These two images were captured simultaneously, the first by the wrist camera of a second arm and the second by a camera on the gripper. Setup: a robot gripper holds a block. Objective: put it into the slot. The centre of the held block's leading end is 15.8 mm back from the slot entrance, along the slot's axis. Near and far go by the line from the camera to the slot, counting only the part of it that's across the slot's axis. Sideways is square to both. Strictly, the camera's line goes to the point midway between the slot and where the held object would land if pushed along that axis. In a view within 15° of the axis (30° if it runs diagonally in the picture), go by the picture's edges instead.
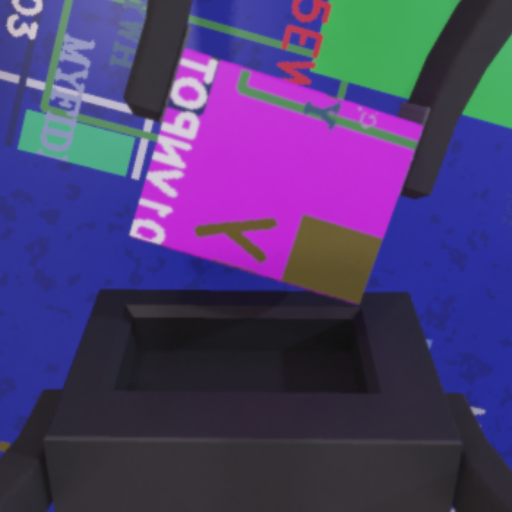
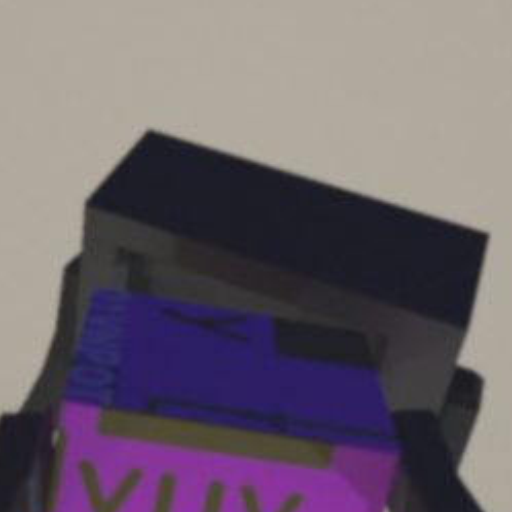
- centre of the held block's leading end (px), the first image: (244, 257)
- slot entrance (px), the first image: (242, 345)
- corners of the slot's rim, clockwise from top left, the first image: (132, 309), (353, 311), (369, 386), (112, 383)
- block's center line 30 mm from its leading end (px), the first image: (288, 120)
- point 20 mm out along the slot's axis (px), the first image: (242, 261)
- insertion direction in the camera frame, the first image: [-0.01, 0.90, 0.44]
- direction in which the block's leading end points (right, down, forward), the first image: [-0.30, 0.94, 0.16]
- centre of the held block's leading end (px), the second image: (217, 368)
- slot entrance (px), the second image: (238, 348)
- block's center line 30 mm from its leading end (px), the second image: (218, 468)
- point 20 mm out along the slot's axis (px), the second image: (201, 419)
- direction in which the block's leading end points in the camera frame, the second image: [-0.01, -0.31, 0.95]
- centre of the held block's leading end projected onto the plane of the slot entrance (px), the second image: (246, 313)
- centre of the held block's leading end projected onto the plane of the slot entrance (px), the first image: (244, 320)

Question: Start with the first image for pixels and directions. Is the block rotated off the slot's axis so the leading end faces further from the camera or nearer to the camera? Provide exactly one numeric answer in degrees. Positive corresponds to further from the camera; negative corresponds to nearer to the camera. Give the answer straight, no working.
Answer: -16

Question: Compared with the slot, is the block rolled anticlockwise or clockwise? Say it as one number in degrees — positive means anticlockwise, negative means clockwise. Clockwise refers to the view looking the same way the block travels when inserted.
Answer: 0

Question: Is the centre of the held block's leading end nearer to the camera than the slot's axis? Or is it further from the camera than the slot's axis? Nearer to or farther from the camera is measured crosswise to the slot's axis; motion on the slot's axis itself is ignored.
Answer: further

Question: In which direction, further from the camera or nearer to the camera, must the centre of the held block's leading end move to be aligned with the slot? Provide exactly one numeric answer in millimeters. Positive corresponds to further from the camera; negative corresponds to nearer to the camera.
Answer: -9

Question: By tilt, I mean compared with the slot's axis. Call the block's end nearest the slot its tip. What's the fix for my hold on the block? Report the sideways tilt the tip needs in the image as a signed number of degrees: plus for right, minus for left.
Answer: 17°

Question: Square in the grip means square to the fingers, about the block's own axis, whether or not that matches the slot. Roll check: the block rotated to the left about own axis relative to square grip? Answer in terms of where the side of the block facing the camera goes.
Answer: yes
